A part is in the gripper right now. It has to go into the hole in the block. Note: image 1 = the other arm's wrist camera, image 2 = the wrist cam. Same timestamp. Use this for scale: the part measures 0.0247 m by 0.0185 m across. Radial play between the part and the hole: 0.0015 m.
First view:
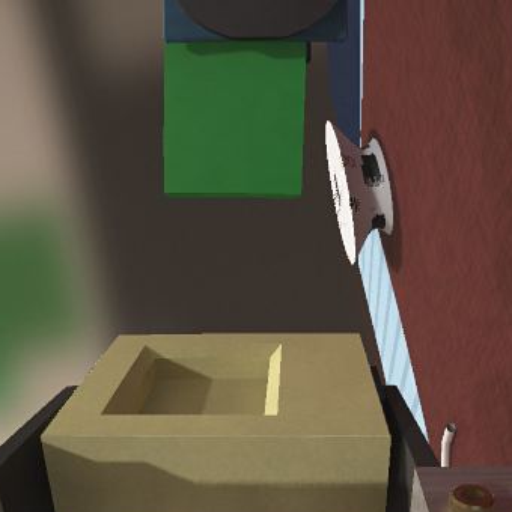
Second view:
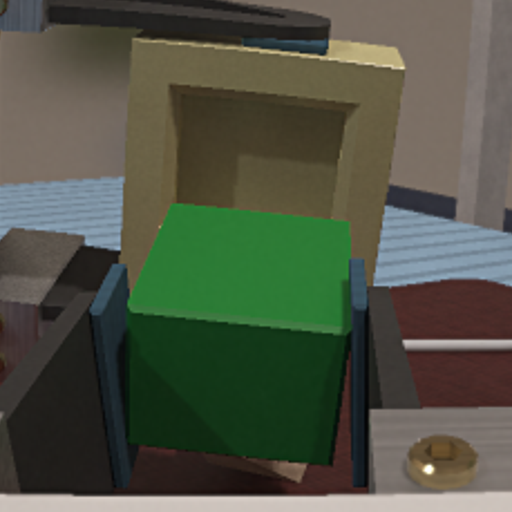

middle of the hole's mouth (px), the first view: [201, 374]
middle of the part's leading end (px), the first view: [238, 188]
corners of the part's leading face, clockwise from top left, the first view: [169, 197], [193, 182], [294, 183], [296, 198]
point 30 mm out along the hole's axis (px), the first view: [193, 187]
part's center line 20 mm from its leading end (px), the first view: [241, 59]
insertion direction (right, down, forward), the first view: [0.00, 0.91, 0.42]
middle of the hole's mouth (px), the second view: [256, 166]
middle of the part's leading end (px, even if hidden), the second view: [255, 270]
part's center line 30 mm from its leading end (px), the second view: [235, 377]
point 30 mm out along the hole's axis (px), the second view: [243, 226]
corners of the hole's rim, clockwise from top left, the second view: [179, 96], [346, 114], [330, 235], [170, 217]
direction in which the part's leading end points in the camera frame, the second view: [0.04, -0.47, 0.88]
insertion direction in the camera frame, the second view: [0.02, -0.45, 0.89]
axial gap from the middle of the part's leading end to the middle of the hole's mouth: 29.5 mm
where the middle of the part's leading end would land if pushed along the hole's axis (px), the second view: [266, 205]
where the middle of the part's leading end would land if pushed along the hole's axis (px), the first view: [243, 369]
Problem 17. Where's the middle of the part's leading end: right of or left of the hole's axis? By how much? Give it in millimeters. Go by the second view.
right, 2.9 mm
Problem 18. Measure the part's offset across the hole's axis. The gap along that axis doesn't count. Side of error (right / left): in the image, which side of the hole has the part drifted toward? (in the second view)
Right
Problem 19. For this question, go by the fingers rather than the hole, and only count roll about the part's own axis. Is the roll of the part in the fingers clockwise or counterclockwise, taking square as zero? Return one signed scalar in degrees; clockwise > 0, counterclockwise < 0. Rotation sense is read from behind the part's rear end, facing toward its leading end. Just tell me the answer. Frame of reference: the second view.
7
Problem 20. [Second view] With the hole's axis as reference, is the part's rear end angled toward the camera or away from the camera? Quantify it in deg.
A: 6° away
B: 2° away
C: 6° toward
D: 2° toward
B
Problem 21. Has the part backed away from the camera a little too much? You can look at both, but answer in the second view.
Yes
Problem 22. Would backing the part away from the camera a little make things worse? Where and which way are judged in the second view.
Yes
